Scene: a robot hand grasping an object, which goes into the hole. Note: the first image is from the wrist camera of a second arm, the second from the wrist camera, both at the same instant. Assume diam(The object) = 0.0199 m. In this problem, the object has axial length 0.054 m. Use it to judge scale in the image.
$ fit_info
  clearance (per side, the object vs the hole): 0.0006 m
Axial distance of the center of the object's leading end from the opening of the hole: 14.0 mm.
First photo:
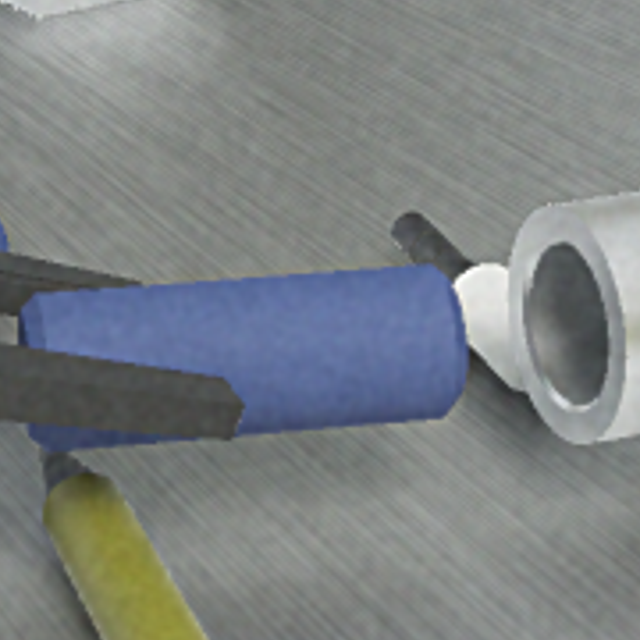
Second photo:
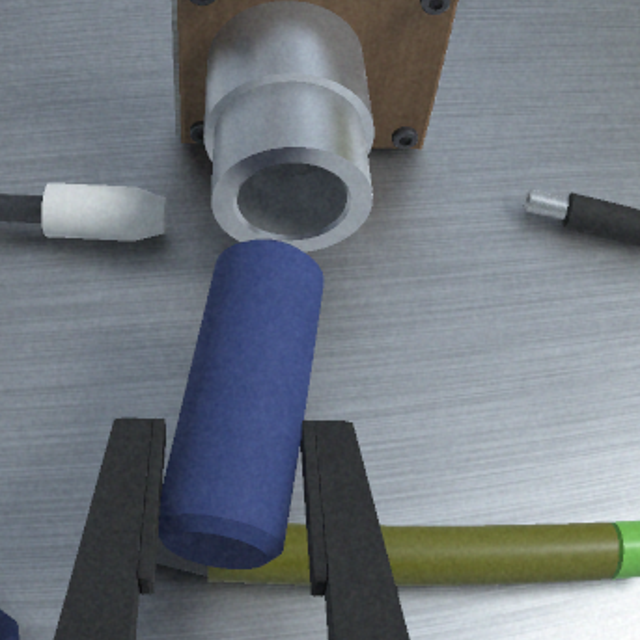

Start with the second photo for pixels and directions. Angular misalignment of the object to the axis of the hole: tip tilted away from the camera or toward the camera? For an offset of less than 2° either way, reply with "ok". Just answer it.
ok

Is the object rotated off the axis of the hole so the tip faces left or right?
right

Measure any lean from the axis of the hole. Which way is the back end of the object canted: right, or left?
It's canted left.
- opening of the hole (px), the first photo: (564, 325)
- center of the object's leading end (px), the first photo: (448, 340)
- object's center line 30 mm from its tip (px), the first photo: (218, 359)
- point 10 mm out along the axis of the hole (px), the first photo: (493, 337)
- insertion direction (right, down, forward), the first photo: [0.95, -0.17, 0.26]
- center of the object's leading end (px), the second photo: (270, 267)
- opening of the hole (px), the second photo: (292, 203)
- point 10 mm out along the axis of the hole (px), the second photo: (294, 244)
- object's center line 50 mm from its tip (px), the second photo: (220, 524)
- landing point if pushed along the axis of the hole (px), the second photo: (269, 208)
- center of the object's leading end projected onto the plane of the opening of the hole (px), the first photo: (547, 323)

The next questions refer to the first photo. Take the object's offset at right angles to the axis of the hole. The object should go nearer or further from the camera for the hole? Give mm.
Nearer, 4.5 mm.

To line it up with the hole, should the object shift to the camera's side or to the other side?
the camera's side
